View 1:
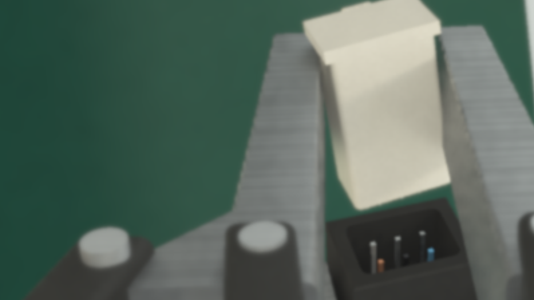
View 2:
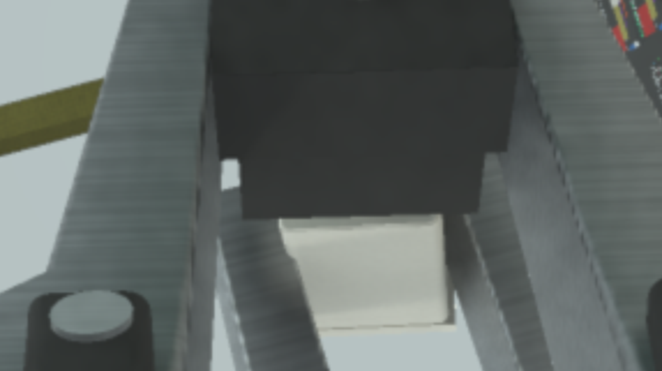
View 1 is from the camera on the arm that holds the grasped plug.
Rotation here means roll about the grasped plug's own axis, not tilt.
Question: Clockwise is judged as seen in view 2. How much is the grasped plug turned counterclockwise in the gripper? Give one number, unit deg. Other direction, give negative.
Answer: -16
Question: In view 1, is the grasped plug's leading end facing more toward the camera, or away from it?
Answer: away
